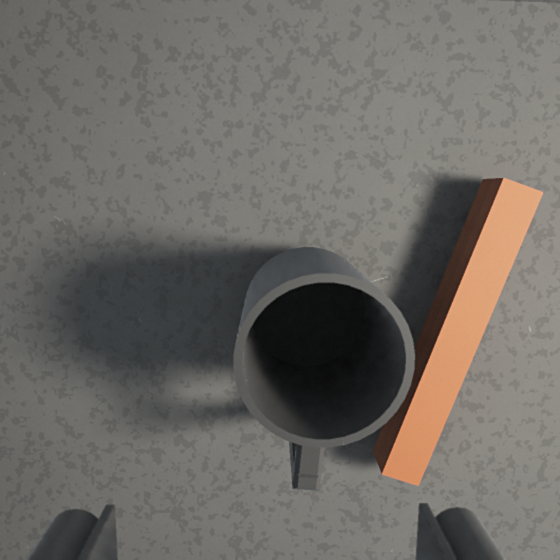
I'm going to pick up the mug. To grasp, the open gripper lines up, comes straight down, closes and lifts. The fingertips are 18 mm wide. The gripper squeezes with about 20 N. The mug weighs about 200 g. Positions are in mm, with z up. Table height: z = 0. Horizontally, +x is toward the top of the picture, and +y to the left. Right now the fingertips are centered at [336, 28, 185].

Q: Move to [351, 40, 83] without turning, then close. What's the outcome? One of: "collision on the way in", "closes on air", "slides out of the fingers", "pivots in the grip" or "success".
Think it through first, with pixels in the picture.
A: Open fingertips: [159, 340] and [319, 341]
Their height above the table: 83 mm
Way in: clear.
The fingers overlap it by 9 mm from their tips.
Width at the pads: 7 mm
Once gripped, the pads press on it about 5° from head-on.
Weight: about 200 g
Center of mass: [311, 340], 35 mm horizontally from the middle of where it's gripped
The pads can hold that.
Answer: success

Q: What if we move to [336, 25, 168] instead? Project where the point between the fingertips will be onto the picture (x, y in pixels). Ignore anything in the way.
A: [281, 494]

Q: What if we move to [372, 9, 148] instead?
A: [336, 334]

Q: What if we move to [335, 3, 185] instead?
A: [382, 542]

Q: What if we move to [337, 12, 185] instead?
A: [341, 534]
